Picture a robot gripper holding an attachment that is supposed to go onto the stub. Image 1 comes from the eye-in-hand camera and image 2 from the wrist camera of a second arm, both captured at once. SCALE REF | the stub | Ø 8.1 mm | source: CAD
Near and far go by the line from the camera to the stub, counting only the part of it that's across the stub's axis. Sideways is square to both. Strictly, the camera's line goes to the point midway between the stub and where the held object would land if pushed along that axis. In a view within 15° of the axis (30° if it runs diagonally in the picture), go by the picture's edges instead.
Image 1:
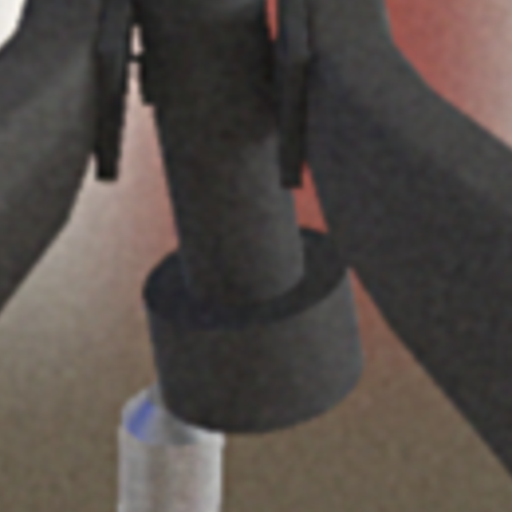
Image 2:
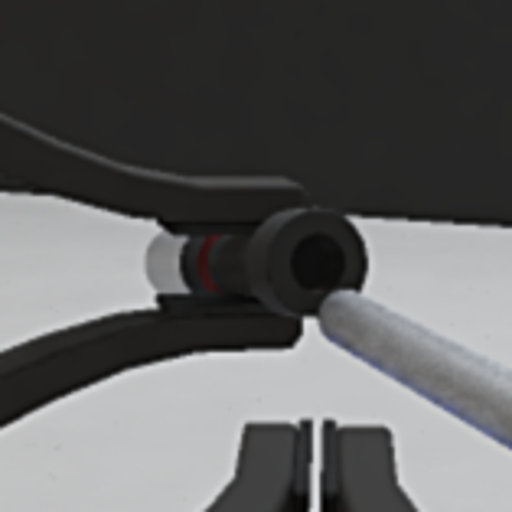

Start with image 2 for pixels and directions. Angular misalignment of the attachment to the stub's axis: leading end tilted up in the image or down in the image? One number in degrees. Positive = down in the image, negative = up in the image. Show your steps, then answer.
Leading end at [318, 263]
50 mm back along its center line: [212, 263]
If it were straight, that would be at [208, 209]
The difference has a component of 45.4 px down in the image
At about 5.68 px/mm, that's 45.4 / 5.68 = 8.0 mm
Its rear end leans asin(8.0 / 50) = 9° that way, so its leading end points up in the image
So: -9

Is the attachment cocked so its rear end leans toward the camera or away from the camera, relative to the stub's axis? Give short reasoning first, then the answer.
Leading end at [318, 263]
50 mm back along its center line: [212, 263]
If it were straight, that would be at [208, 209]
The difference has a component of 26.7 px away from the camera
At about 5.28 px/mm, that's 26.7 / 5.28 = 5.1 mm
Its rear end leans asin(5.1 / 50) = 6° that way, so its leading end points toward the camera
So: Away

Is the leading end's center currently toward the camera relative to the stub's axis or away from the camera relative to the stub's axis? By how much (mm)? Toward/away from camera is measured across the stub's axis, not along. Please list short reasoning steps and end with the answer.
Image 2: leading end at [318, 263], stub at [338, 314]
Image 1: leading end at [262, 376], stub at [172, 395]
Let g be the gap along the axis, d the offset away from image 2's camera, and s the offset downward in image 2
s ≈ -5.2 mm
In image 2 it looks 6.1 mm out along the axis: 0.46 g - 0.89 d - 0.02 s = 6.1
In image 1 it looks 1.5 mm out along the axis: 0.84 g + 0.48 d - 0.24 s = 1.5
Solving: g = 3.2 mm, d = -5.1 mm
So: Toward, 5.1 mm
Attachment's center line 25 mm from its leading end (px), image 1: [212, 79]
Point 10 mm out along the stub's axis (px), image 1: [176, 280]
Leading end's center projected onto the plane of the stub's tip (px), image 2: [327, 267]
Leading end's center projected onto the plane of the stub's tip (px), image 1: [260, 413]
